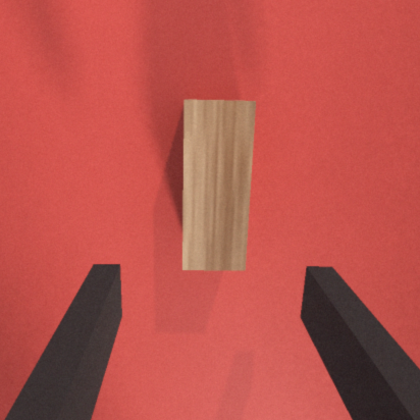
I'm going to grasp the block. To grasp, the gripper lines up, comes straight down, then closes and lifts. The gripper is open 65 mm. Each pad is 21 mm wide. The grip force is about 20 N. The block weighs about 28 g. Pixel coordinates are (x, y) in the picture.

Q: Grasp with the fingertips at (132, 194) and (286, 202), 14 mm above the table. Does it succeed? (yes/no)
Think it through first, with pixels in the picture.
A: Way in: clear.
The fingers overlap it by 16 mm from their tips.
Width at the pads: 24 mm
Once gripped, the pads press on it head-on.
Weight: about 28 g
Center of mass: (213, 180), 8 mm horizontally from the middle of where it's gripped
The pads can hold that.
Answer: yes
